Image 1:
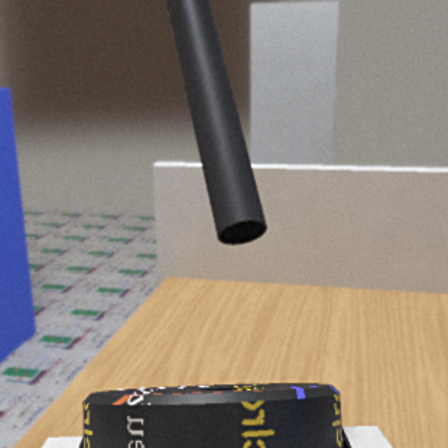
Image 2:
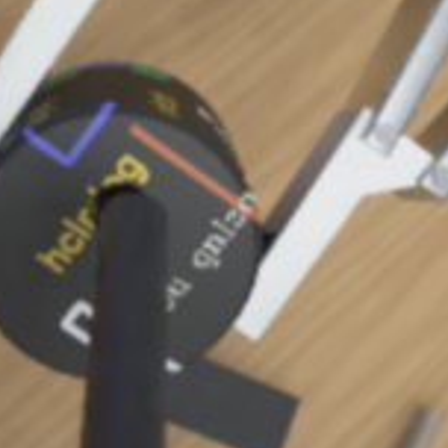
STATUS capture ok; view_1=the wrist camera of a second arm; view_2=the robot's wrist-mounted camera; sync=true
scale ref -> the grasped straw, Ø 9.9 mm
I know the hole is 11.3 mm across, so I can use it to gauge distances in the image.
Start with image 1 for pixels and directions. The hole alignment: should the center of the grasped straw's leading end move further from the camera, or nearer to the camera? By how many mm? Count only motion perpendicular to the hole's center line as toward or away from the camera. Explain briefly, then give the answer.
Image 1: tip at (242, 232), hole at (227, 388)
Image 2: tip at (134, 220), hole at (120, 212)
Let g be the gap along the axis, d the offset away from image 1's camera, and s the offset to the right in image 1
s ≈ 4.1 mm
In image 1 it looks 29.7 mm out along the axis: 1.0 g + 0.04 d = 29.7
In image 2 it looks 1.2 mm out along the axis: 0.32 g + 0.73 d - 0.6 s = 1.2
Solving: g = 30.0 mm, d = -8.1 mm
Answer: Further, 8.1 mm

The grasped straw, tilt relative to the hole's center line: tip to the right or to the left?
Right

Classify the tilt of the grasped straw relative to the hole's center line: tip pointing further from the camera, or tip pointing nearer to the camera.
Nearer

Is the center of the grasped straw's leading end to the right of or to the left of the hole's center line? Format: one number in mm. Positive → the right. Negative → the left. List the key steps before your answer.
Tip at (242, 232), hole at (227, 388)
Gap along the axis ≈ 30.0 mm
Pushed straight in, it lands at (248, 389)
Its miss has a component of 20.9 px to the right
Scale that way ≈ 5.16 px/mm
Offset = 20.9 / 5.16 = 4.1 mm
Answer: 4.1

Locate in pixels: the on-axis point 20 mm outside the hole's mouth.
(224, 289)

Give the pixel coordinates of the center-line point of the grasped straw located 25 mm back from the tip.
(217, 129)

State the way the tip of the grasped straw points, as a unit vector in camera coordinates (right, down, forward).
[0.19, 0.90, -0.40]

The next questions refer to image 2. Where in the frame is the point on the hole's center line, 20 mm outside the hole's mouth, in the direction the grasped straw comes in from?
(120, 253)

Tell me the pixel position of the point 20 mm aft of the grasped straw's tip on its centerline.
(129, 314)

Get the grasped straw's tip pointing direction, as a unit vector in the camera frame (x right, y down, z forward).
[0.08, -0.59, 0.80]

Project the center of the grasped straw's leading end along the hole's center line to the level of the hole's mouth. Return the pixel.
(131, 163)

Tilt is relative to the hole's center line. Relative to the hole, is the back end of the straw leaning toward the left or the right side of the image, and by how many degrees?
Toward the left side, 3 degrees

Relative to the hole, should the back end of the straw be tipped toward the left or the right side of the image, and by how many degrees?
Toward the right side, 3 degrees

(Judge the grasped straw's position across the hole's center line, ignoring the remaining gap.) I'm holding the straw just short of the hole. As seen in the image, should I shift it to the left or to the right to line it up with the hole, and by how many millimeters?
To the left, 2.1 mm

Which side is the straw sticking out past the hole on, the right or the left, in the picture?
right
